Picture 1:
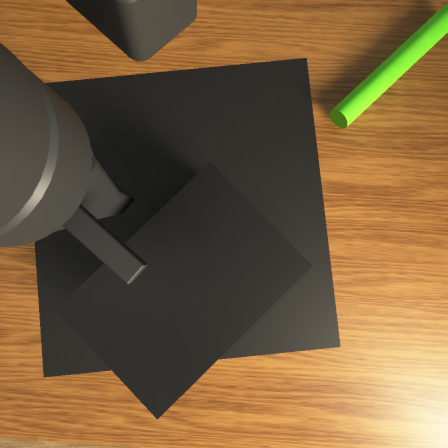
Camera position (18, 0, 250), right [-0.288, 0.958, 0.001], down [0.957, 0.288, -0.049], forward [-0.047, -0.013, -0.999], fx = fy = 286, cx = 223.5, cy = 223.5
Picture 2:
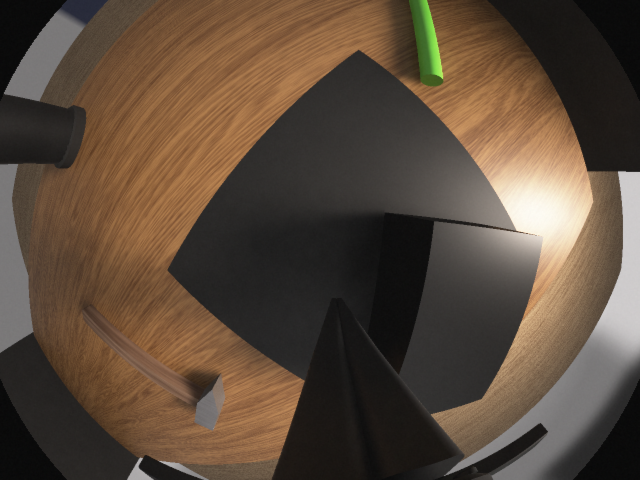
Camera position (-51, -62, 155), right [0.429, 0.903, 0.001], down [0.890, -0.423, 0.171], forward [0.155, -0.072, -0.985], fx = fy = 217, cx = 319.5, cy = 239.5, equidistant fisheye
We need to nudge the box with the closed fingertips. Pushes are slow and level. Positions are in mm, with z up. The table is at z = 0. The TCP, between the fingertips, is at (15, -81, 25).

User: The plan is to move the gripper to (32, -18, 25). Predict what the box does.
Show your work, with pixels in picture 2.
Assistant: The push goes from (336, 307) to (427, 286).
In picture 2, it goes mostly right.
The center of mass is at (444, 315). Projected to the push's height, it's at (437, 308).
The push's line passes above the center of mass.
Pushing right, above the center of mass, turns it clockwise.
Answer: It slides, and turns clockwise by about 15° (seen from above).

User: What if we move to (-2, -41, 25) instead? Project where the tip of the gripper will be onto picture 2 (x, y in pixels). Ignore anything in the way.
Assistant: (381, 260)

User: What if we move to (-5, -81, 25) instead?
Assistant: (323, 281)
